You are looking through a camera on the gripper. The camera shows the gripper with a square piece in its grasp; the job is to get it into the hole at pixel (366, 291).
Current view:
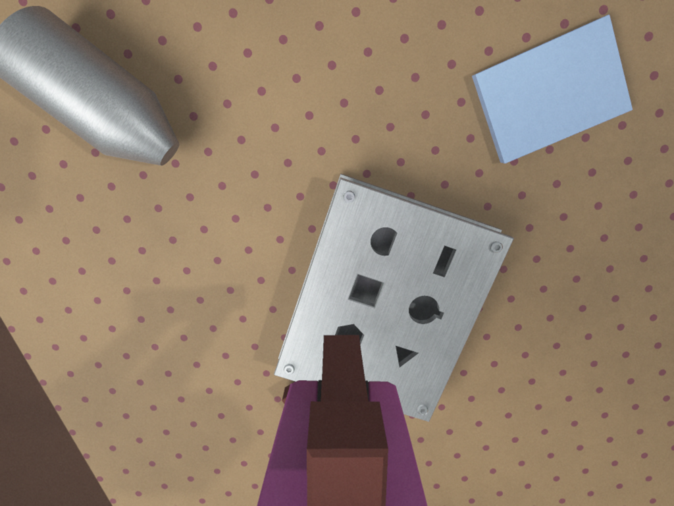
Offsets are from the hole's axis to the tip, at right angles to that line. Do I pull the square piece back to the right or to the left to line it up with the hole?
right
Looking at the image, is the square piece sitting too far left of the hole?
Yes
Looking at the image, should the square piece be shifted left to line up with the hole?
No
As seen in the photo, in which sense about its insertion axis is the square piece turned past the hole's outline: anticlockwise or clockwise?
anticlockwise
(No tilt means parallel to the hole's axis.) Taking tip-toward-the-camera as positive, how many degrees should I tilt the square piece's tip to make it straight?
2 degrees
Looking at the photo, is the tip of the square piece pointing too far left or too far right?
It's pointing too far left.
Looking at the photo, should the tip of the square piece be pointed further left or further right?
It should be pointed further right.
